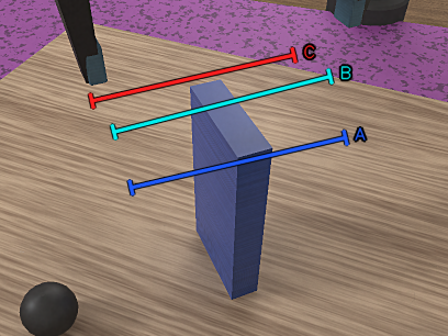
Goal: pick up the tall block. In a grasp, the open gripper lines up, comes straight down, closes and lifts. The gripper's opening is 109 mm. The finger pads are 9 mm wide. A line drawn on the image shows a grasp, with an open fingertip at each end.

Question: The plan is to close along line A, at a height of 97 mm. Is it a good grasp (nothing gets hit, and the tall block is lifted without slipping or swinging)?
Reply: Yes
